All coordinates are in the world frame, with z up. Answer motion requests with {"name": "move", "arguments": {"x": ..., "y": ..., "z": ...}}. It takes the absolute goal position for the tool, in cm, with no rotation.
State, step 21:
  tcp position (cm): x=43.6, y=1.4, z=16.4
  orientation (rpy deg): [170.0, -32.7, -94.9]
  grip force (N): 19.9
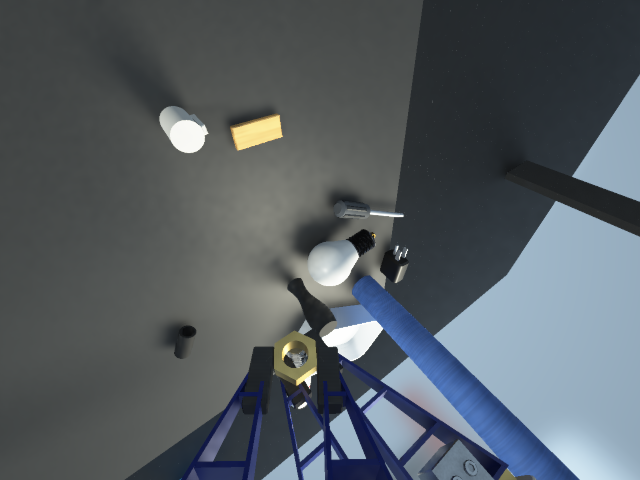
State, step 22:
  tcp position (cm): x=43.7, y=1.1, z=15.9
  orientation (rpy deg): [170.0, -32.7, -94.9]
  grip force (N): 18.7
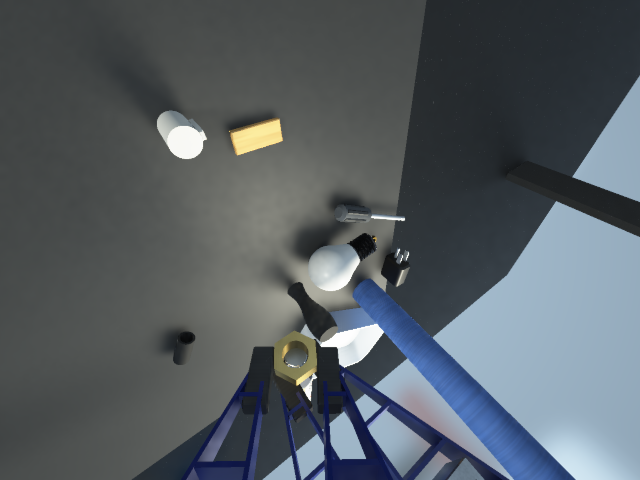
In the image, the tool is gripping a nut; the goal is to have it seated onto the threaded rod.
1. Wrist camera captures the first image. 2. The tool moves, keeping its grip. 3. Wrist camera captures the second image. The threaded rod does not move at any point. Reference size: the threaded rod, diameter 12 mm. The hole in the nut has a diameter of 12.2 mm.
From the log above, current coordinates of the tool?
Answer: x=43.7, y=1.1, z=15.9
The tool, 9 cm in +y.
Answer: {"name": "move", "arguments": {"x": 43.7, "y": 10.1, "z": 15.9}}
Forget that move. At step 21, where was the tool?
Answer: x=43.6, y=1.4, z=16.4
